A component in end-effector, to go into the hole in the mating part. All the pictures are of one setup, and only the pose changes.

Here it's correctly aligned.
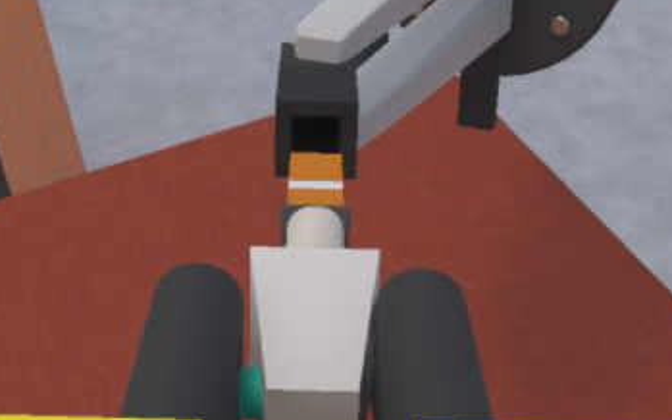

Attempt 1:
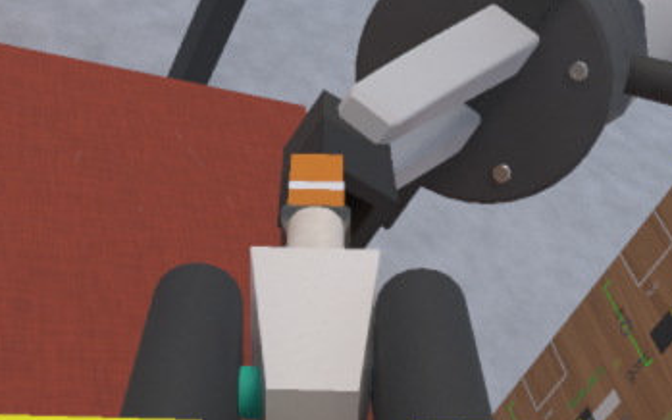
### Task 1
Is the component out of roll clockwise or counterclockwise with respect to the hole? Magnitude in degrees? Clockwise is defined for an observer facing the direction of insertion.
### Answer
Counterclockwise, 31.1 degrees

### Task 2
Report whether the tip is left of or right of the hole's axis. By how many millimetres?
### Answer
Left, 3.0 mm
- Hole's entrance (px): (337, 214)
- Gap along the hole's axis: 0.2 mm

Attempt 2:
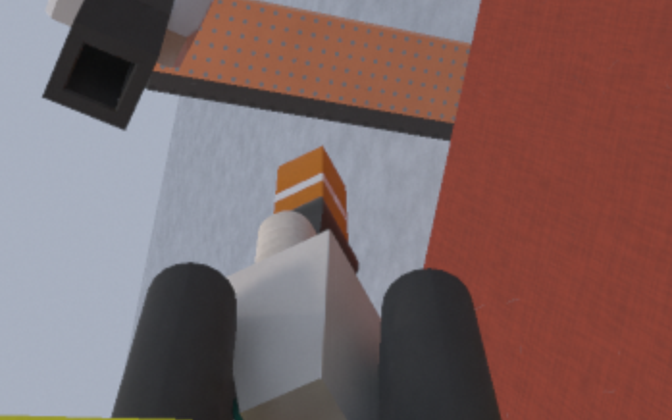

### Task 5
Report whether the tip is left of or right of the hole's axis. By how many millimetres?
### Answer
Right, 32.4 mm
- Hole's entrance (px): (99, 77)
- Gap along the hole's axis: 3.9 mm

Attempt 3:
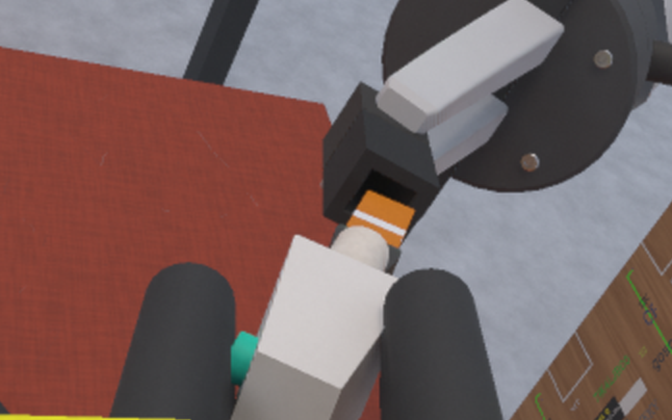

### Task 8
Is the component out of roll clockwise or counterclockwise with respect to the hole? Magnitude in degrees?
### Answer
Counterclockwise, 11.5 degrees

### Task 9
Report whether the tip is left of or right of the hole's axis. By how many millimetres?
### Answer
0.0 mm
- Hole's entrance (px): (380, 202)
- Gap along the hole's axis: 6.4 mm

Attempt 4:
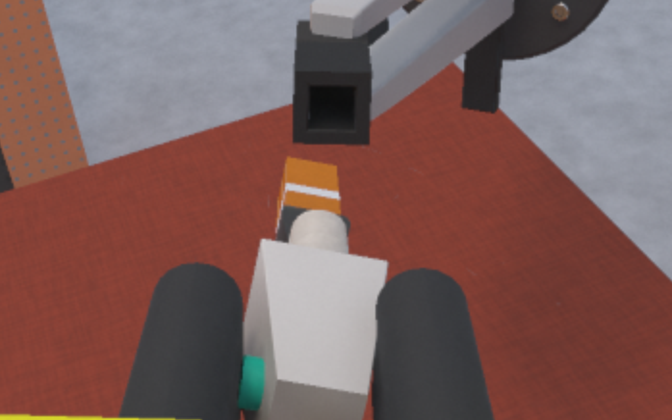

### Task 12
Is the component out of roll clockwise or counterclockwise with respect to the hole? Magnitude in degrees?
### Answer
Clockwise, 10.3 degrees

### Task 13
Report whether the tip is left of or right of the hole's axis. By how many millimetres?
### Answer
Left, 3.9 mm
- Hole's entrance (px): (331, 108)
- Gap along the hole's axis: 25.4 mm

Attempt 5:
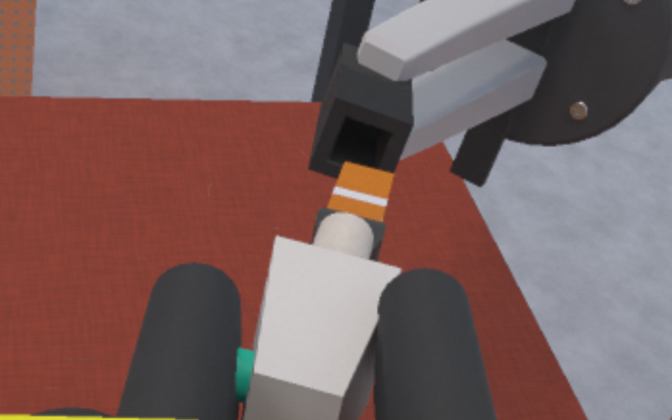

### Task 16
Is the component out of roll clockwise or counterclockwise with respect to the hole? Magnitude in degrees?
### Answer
Counterclockwise, 8.2 degrees

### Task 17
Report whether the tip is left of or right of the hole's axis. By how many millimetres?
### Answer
Right, 1.1 mm
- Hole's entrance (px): (360, 147)
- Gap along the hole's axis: 14.4 mm

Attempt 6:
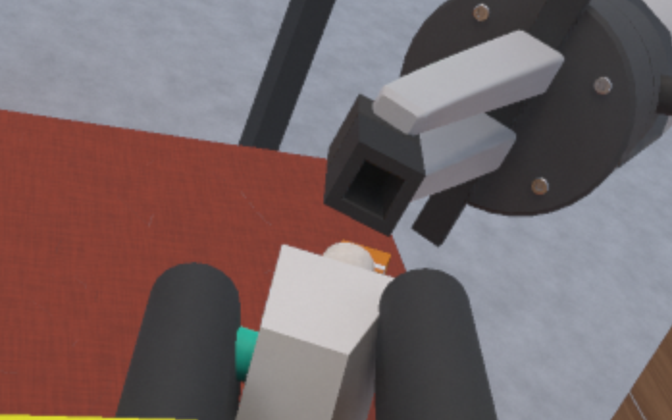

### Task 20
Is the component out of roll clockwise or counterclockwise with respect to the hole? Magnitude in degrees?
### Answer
Counterclockwise, 14.0 degrees

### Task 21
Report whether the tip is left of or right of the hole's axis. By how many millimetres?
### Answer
Left, 2.2 mm
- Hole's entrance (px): (374, 189)
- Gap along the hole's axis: 29.0 mm

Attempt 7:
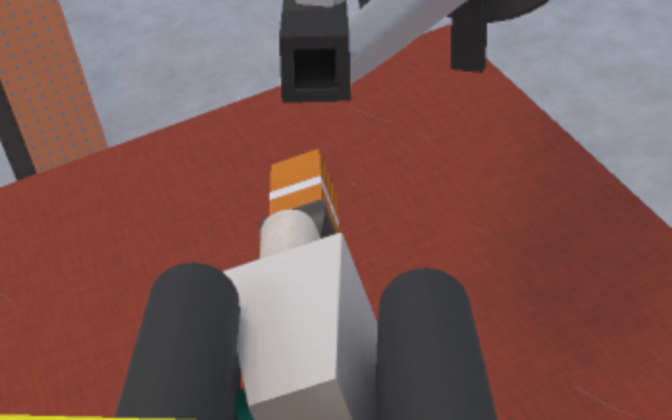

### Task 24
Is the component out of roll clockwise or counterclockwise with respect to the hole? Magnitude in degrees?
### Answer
Counterclockwise, 17.9 degrees

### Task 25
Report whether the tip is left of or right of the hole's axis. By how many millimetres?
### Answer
Left, 1.5 mm
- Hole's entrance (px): (315, 69)
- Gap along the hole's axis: 47.3 mm
